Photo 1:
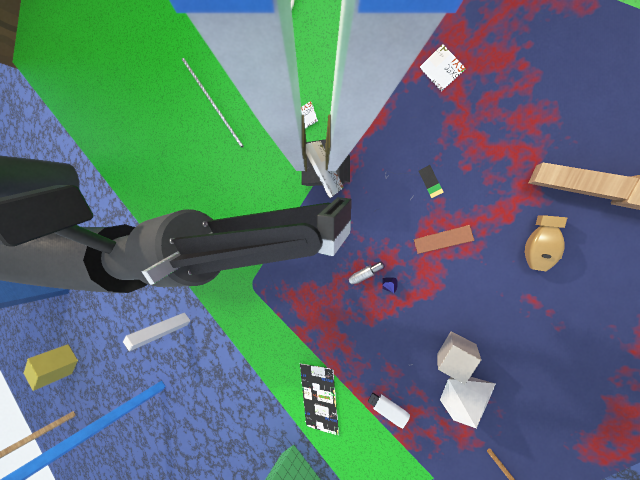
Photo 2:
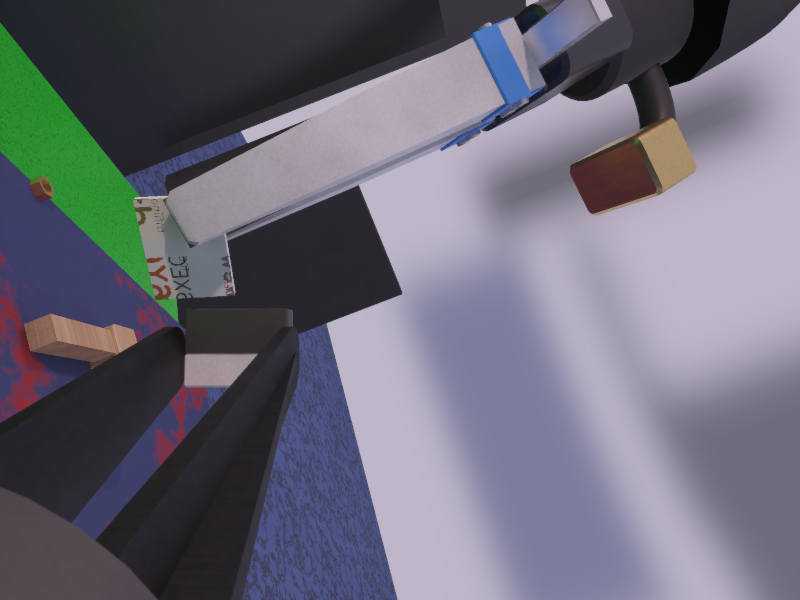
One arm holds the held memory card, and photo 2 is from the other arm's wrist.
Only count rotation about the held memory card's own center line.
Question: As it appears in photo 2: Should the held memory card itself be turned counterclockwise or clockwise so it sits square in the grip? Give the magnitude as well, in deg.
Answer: 23.9° counterclockwise

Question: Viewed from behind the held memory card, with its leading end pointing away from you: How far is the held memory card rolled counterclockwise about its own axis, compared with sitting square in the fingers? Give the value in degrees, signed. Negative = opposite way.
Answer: -23.9

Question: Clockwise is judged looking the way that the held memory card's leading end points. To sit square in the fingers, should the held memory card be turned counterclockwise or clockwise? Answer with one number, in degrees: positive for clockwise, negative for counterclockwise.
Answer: -23.9
